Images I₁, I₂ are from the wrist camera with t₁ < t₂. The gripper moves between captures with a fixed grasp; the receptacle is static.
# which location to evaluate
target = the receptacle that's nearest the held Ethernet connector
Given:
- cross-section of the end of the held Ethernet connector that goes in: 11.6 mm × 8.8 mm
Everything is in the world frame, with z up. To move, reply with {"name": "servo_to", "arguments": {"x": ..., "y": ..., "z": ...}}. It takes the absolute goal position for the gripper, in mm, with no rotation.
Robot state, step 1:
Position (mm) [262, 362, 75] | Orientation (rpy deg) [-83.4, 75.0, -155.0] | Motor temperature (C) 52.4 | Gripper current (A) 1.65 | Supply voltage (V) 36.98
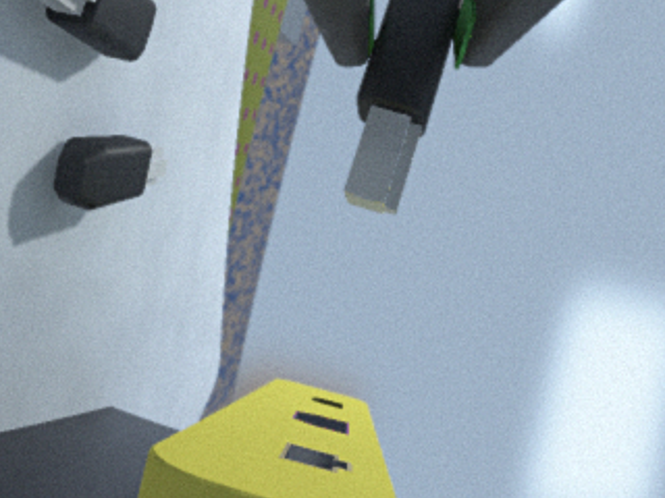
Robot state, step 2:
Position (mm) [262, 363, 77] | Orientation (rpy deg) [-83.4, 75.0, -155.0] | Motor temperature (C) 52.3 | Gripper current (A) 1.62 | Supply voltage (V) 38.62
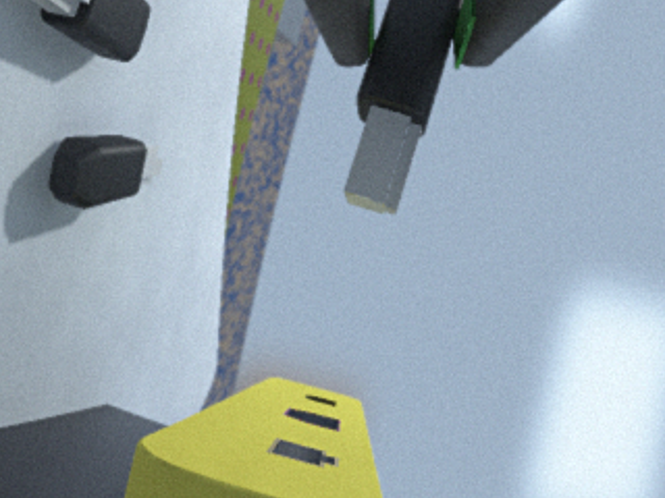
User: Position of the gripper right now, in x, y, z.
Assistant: [262, 363, 77]
